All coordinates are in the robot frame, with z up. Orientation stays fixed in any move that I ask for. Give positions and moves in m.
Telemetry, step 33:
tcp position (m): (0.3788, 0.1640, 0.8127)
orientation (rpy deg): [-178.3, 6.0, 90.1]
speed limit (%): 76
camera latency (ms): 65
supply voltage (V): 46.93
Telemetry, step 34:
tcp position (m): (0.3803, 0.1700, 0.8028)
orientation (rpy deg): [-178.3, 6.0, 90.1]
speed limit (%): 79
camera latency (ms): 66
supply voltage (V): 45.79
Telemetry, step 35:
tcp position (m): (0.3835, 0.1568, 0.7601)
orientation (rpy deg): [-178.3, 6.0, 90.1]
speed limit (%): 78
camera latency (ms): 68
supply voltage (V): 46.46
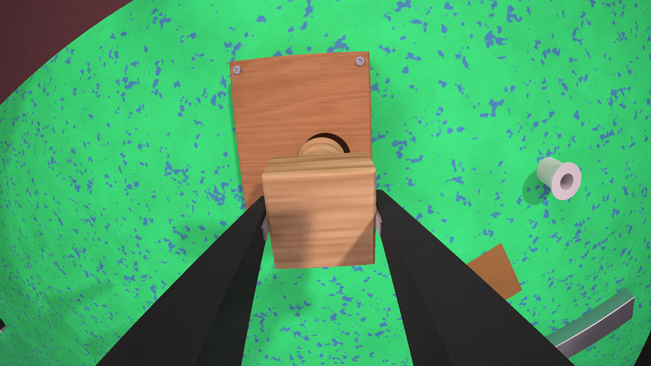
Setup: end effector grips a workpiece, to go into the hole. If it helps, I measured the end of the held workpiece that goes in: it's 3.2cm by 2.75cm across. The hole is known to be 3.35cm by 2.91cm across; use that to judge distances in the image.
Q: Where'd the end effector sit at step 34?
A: (0.3803, 0.1700, 0.8028)
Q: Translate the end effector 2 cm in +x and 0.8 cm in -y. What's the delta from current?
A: (0.0200, -0.0080, 0.0000)
